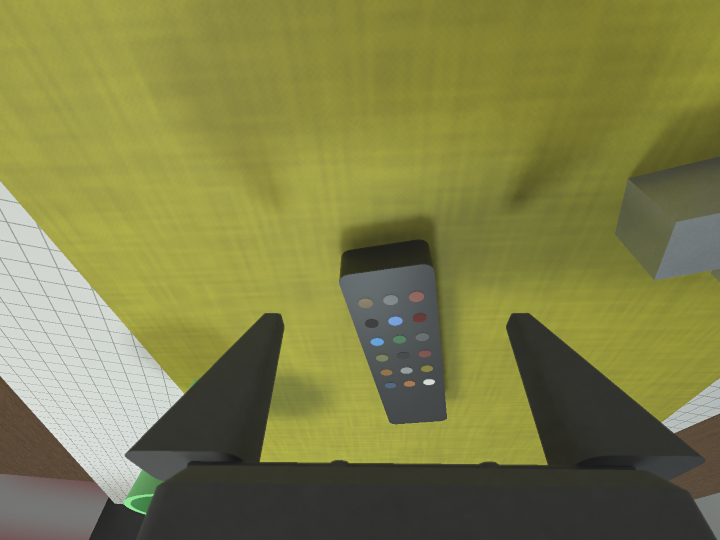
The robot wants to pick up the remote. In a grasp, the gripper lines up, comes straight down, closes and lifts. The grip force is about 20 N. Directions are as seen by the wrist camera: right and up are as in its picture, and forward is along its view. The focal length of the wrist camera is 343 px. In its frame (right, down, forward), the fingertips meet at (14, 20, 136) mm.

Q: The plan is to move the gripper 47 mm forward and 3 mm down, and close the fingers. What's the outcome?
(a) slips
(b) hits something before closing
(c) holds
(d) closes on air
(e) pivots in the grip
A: c

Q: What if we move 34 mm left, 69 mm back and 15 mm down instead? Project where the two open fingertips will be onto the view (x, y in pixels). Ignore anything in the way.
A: (34, 446) and (487, 450)

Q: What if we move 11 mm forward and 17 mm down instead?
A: (288, 357) and (497, 357)

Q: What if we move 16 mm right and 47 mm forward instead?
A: (331, 307) and (499, 307)
